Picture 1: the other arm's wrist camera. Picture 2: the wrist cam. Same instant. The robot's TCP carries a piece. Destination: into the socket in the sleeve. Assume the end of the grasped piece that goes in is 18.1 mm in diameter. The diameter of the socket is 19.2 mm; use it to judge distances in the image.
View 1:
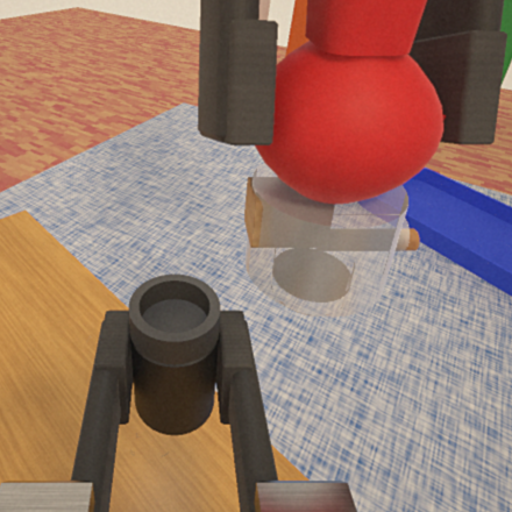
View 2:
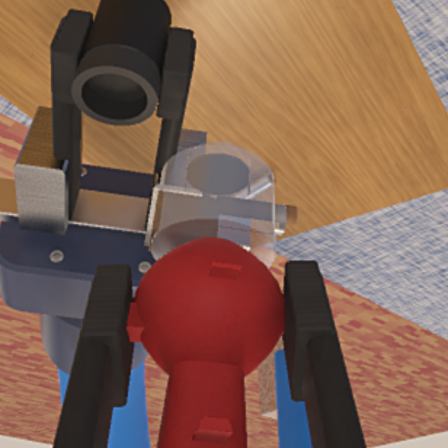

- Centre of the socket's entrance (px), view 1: [174, 304]
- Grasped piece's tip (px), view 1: [307, 289]
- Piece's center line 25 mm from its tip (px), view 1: [324, 203]
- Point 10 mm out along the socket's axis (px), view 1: [174, 276]
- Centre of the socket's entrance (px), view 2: [114, 97]
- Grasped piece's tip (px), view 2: [219, 160]
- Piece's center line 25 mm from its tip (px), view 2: [214, 236]
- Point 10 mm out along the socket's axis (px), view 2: [108, 123]
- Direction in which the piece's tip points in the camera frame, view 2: [0.04, -0.71, 0.70]
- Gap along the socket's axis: 11.6 mm
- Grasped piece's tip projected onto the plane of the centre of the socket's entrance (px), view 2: [221, 129]
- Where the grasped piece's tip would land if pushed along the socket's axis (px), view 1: [301, 324]
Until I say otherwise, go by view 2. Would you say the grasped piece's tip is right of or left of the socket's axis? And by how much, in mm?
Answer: 32.5 mm right
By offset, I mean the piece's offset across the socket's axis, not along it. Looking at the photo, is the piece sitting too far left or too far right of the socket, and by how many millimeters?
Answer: Too far right, 32.5 mm
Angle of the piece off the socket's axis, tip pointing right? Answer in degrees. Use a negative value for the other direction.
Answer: 0
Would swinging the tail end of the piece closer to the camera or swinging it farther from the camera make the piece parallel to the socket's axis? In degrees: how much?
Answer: 0°
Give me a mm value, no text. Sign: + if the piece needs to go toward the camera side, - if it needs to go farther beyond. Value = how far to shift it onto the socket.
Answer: 7.1
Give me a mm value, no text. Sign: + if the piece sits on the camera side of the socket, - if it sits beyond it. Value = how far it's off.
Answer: -7.1
